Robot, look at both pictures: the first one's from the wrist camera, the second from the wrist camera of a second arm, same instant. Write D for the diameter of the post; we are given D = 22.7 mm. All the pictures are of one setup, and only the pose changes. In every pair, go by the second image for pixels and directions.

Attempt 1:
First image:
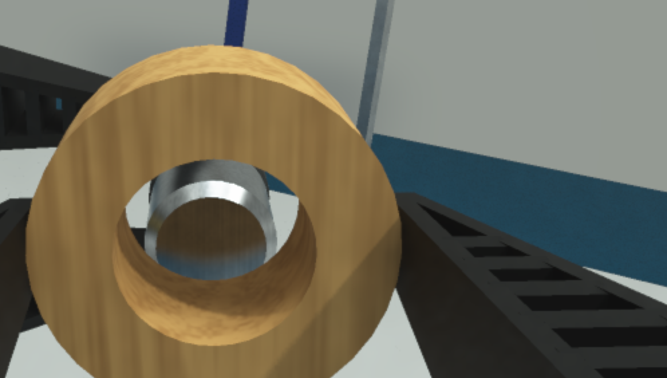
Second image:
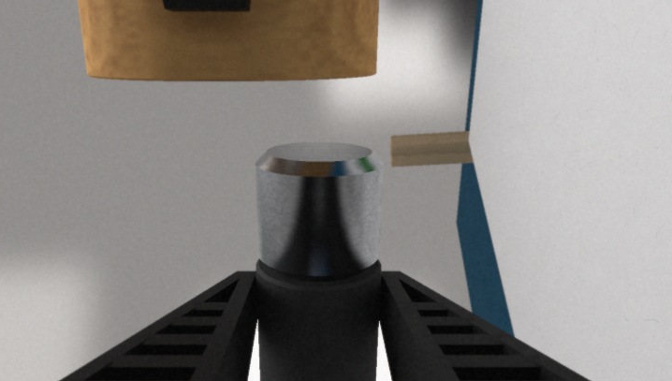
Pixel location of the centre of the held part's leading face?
[237, 73]
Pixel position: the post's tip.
[319, 150]
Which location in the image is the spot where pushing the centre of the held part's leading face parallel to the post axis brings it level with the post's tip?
[240, 150]

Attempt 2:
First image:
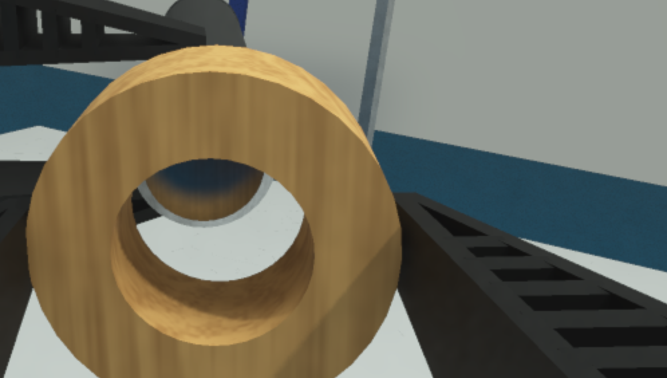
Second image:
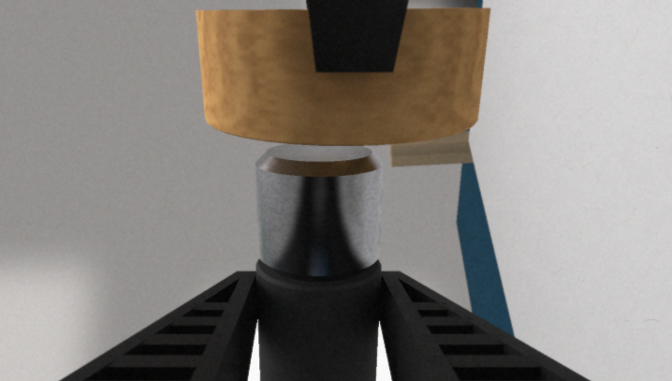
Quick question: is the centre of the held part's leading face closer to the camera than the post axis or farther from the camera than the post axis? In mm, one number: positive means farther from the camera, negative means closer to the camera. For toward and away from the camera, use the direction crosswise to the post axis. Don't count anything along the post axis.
2
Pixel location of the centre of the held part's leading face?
[339, 114]
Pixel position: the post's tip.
[319, 150]
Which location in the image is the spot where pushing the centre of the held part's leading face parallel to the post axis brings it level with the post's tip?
[339, 148]

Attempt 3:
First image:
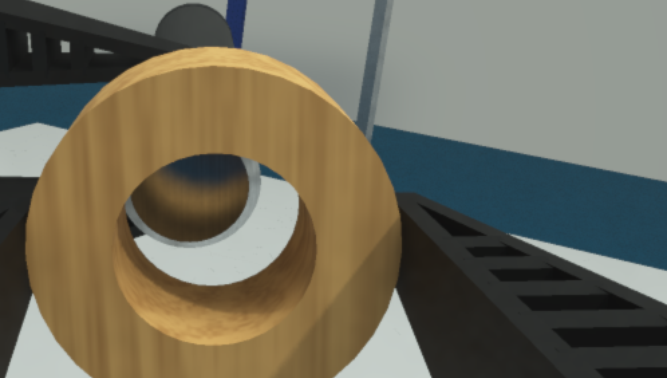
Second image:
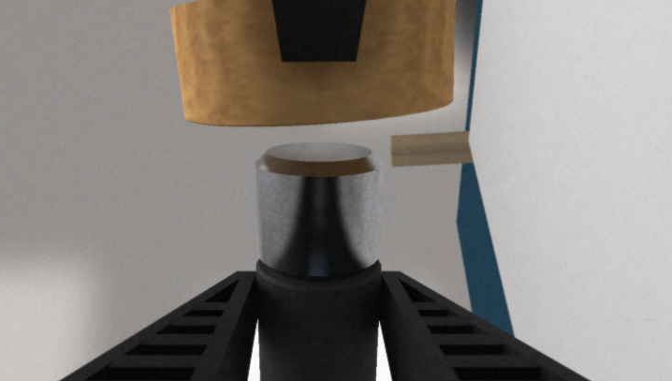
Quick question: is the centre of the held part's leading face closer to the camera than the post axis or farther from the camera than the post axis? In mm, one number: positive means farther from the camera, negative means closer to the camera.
3
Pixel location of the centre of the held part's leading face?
[318, 106]
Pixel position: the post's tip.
[319, 150]
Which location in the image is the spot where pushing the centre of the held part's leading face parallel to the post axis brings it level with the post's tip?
[317, 147]

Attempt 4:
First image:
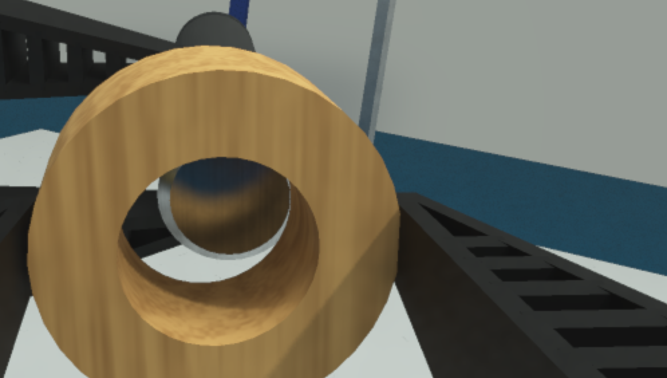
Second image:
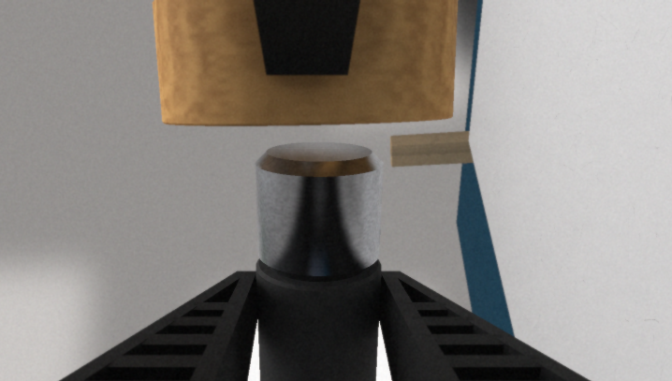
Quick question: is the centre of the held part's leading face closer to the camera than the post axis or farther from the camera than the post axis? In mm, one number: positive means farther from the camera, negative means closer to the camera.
-4
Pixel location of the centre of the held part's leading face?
[307, 119]
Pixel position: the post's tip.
[319, 150]
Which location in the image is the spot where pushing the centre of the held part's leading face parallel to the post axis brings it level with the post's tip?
[307, 155]
